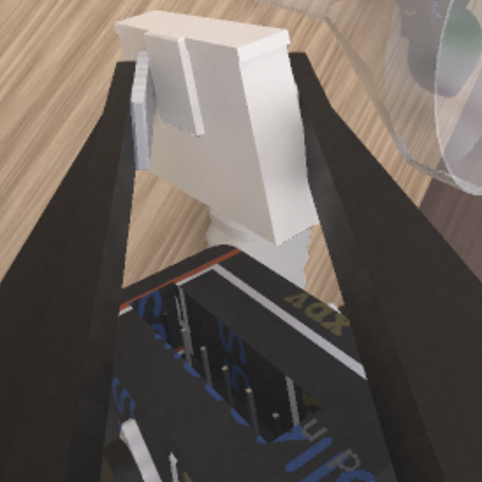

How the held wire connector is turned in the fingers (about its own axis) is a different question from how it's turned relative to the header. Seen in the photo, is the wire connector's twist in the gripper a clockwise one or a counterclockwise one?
It's a counterclockwise twist.
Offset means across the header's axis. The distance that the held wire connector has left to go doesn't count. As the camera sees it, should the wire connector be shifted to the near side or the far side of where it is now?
the near side
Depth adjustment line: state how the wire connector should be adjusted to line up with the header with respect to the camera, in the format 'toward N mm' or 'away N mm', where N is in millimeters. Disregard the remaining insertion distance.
toward 8.2 mm
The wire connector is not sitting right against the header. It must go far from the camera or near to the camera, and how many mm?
Near to the camera, by 8.2 mm.
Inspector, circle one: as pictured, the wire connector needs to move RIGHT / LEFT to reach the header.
Left
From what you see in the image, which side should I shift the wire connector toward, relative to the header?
The left
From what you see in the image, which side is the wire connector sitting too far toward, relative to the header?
The right
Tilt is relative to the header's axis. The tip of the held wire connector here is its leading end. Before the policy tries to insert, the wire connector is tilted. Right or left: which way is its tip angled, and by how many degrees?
Right, 2.3 degrees
